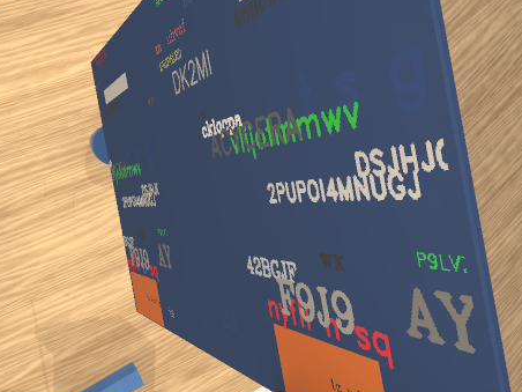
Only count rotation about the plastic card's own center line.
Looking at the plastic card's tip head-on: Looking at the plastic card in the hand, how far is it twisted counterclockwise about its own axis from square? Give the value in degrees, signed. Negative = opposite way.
-9.7

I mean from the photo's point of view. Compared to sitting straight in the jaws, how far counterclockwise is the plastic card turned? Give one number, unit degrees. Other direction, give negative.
+9.7

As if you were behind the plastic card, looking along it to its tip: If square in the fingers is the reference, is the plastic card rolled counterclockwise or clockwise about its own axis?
Counterclockwise
